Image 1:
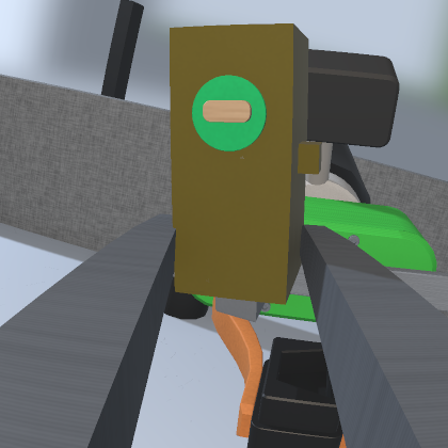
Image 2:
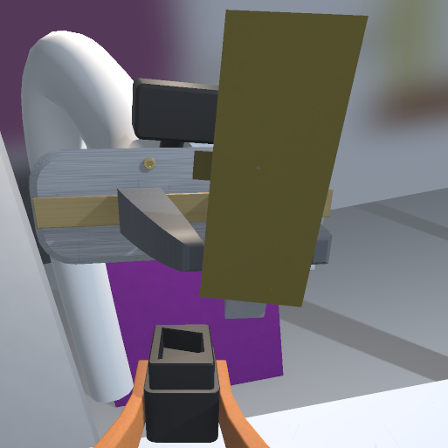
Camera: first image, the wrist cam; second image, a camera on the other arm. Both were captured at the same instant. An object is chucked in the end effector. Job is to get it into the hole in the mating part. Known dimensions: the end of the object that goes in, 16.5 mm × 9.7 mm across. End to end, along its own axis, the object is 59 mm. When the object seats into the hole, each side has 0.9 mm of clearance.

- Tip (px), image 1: (242, 304)
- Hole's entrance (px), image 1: (305, 368)
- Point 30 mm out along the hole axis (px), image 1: (326, 245)
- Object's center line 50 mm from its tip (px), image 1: (245, 76)
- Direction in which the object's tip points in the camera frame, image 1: [0.00, 0.98, 0.20]
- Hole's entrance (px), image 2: (181, 342)
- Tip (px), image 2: (243, 307)
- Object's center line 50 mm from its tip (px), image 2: (277, 84)
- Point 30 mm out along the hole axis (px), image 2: (180, 235)
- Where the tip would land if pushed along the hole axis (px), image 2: (240, 348)
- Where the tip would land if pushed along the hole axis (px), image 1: (238, 348)
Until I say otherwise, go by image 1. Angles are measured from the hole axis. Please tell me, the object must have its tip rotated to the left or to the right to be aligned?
To the left.
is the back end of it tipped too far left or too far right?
left
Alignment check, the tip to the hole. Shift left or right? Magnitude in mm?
Right, 16.1 mm
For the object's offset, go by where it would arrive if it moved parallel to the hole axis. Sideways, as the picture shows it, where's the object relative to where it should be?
Too far left
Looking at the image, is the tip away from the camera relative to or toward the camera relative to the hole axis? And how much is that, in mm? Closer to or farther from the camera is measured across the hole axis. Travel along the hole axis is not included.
Away, 4.6 mm
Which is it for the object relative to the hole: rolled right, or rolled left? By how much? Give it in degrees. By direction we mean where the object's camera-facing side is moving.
Left, 5°
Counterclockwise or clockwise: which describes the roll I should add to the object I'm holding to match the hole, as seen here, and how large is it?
Counterclockwise, 5°.
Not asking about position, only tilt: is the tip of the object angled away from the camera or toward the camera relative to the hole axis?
Toward
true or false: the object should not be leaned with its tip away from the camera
false
